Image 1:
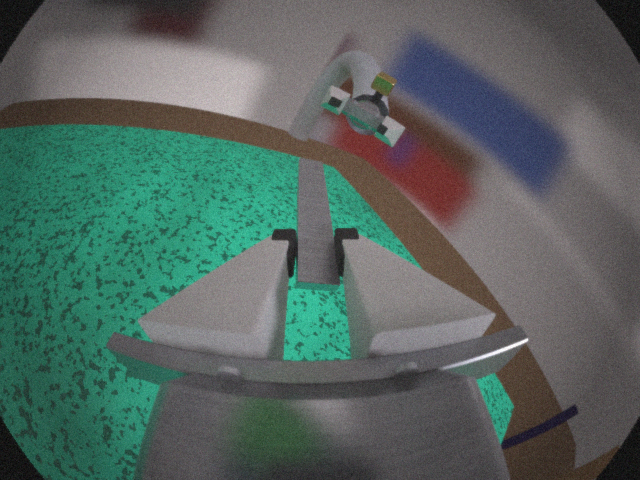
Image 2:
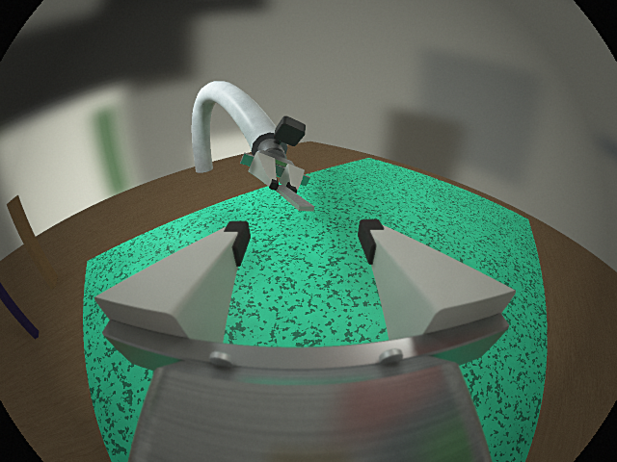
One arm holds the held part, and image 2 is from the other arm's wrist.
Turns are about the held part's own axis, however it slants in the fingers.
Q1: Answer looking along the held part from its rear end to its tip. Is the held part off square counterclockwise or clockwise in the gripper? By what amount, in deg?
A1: 14.3° clockwise

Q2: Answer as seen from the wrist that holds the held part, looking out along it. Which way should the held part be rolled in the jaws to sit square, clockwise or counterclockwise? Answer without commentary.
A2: counterclockwise

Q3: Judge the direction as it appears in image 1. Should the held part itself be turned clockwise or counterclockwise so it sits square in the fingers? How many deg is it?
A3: 14.3° counterclockwise

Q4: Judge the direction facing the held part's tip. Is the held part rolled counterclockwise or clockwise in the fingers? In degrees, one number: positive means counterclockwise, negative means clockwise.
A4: 14.3
